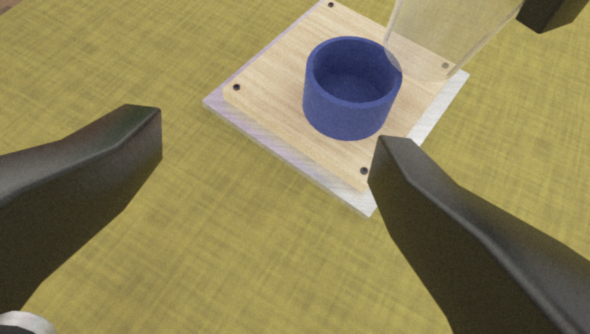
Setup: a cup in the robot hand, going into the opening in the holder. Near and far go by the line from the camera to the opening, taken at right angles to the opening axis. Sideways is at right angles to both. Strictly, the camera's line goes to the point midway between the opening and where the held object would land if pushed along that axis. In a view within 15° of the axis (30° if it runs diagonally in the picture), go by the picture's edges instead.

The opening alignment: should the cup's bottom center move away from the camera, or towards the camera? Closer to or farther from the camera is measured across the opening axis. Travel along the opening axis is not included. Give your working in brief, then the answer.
Bottom at x=423, y=47, opening at x=354, y=69
Gap along the axis ≈ 8.7 mm
Pushed straight in, it lands at x=416, y=61
Its miss has a component of 25.8 px away from the camera
Scale that way ≈ 1.56 px/mm
Offset = 25.8 / 1.56 = 16.5 mm
Final answer: Towards

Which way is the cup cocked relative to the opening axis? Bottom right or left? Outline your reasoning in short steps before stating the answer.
Bottom at x=423, y=47
20 mm back along its center line: x=445, y=13
If it were straight, that would be at x=441, y=8
The difference has a component of 5.0 px right
At about 2.59 px/mm, that's 5.0 / 2.59 = 1.9 mm
Its rear end leans asin(1.9 / 20) = 5° that way, so its bottom points left
Final answer: Left

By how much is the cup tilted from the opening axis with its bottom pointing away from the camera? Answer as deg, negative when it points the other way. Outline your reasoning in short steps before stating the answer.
Bottom at x=423, y=47
20 mm back along its center line: x=445, y=13
If it were straight, that would be at x=441, y=8
The difference has a component of 3.5 px towards the camera
At about 1.58 px/mm, that's 3.5 / 1.58 = 2.2 mm
Its rear end leans asin(2.2 / 20) = 6° that way, so its bottom points away from the camera
Final answer: 6

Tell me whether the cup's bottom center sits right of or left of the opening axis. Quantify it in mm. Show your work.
Bottom at x=423, y=47, opening at x=354, y=69
Gap along the axis ≈ 8.7 mm
Pushed straight in, it lands at x=416, y=61
Its miss has a component of 55.7 px right
Scale that way ≈ 2.19 px/mm
Offset = 55.7 / 2.19 = 25.4 mm
Final answer: Right, 25.4 mm
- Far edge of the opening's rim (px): x=366, y=41
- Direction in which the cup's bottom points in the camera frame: [-0.10, 0.36, 0.93]
